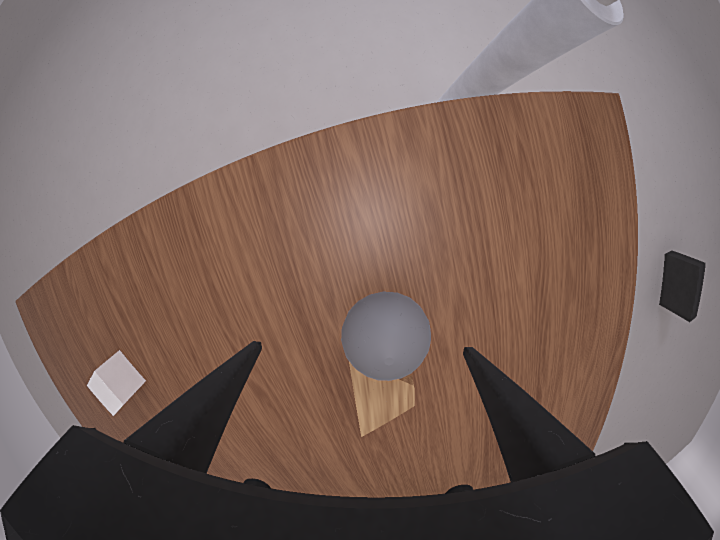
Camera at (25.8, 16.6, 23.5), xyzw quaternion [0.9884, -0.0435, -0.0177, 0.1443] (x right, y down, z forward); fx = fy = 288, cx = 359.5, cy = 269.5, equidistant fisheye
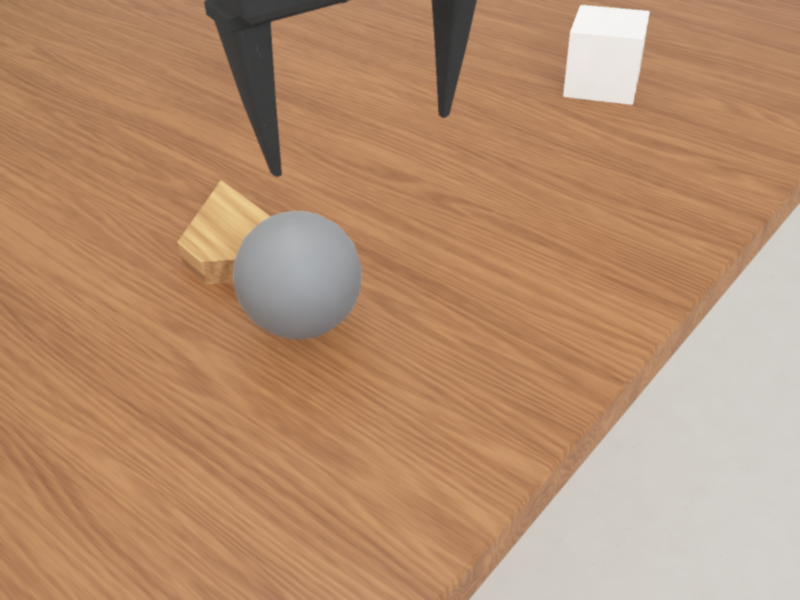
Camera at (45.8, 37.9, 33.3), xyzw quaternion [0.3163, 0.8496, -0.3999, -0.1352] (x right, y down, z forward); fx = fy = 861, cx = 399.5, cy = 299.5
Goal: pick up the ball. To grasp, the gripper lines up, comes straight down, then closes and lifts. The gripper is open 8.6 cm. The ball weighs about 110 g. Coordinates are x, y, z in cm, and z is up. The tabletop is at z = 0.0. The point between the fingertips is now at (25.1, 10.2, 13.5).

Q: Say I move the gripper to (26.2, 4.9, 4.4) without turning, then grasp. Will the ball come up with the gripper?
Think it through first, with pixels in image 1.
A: Open fingertips: (329, 342) and (439, 343)
Their height above the table: 4.4 cm
Way in: clear.
The fingers overlap it by 2.7 cm from their tips.
Width at the pads: 6.8 cm
Once gripped, the pads press on it about 10° from head-on.
Weight: about 110 g
Center of mass: (386, 336), 0.2 cm horizontally from the middle of where it's gripped
The pads can hold that.
Answer: Yes

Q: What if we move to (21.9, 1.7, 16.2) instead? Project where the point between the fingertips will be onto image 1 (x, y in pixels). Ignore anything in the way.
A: (315, 506)

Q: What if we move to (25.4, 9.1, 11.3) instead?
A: (372, 345)
